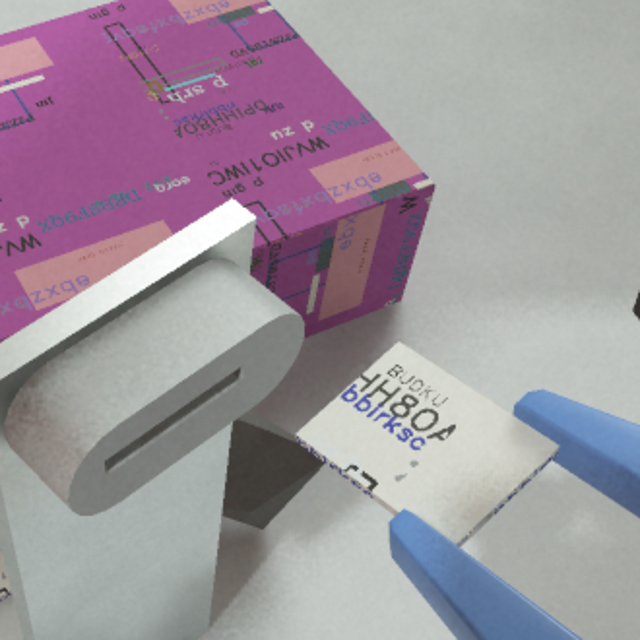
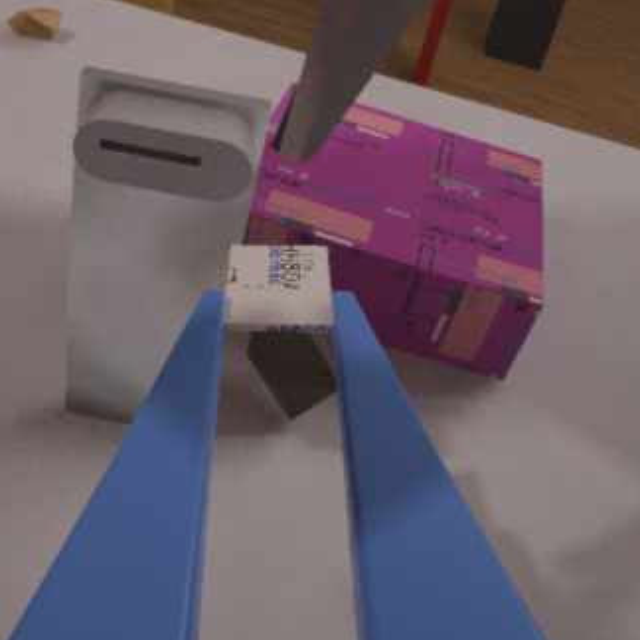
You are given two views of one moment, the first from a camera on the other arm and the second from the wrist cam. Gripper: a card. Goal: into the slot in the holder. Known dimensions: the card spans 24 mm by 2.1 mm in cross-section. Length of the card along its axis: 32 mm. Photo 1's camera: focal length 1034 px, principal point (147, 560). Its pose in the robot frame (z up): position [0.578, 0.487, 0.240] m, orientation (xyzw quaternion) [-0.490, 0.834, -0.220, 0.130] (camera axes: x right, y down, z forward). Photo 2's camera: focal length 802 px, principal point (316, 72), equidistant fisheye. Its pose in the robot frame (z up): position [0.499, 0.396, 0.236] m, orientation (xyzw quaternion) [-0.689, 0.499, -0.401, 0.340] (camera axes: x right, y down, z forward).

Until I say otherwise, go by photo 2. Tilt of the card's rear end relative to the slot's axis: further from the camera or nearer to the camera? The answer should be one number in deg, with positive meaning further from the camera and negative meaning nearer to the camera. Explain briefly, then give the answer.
If it were straight, the card would be seen about 40° from end-on
It's seen about 33° from end-on
Its rear end leans 40 - 33 = 7° nearer to the camera, so its leading end points further from the camera
Final answer: -7
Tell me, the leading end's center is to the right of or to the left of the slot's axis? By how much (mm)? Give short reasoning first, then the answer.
Leading end at (278, 248), slot at (149, 154)
Gap along the axis ≈ 3.1 mm
Pushed straight in, it lands at (279, 241)
Its miss has a component of 141.1 px to the right
Scale that way ≈ 4.06 px/mm
Offset = 141.1 / 4.06 = 34.8 mm
Final answer: 34.8 mm right
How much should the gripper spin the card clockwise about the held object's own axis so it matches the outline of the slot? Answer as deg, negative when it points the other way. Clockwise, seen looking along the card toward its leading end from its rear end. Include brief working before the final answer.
Across its leading end, its midline runs from (231, 248) to (326, 249)
Matched to the slot, that would run from (231, 240) to (325, 256)
So it's rolled about 10° anticlockwise
Final answer: 10
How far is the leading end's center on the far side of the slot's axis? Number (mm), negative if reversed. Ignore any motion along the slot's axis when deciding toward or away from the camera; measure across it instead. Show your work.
Photo 2: leading end at (278, 248), slot at (149, 154)
Photo 1: leading end at (347, 390), slot at (176, 419)
Let g be the gap along the axis, d the offset away from photo 2's camera, and s the offset to the right in photo 2
s ≈ 34.7 mm
In photo 2 it looks 13.8 mm out along the axis: 0.57 g + 0.81 d - 0.13 s = 13.8
In photo 1 it looks 17.6 mm out along the axis: 0.9 g + 0.4 d + 0.19 s = 17.6
Solving: g = 3.2 mm, d = 20.4 mm
Final answer: 20.4
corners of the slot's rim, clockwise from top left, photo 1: (106, 461), (242, 366), (241, 380), (107, 473)
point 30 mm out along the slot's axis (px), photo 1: (333, 563)
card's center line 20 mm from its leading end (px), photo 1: (442, 457)
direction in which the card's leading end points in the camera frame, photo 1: [-0.64, -0.60, 0.48]
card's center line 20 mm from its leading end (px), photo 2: (278, 295)
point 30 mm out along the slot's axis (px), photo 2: (127, 232)
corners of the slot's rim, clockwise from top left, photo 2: (100, 139), (201, 158), (199, 168), (99, 149)
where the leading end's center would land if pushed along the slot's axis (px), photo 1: (333, 379)
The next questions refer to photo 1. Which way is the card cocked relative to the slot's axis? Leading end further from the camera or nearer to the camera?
further
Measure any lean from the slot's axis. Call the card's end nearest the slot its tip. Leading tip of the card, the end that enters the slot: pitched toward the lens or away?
Away
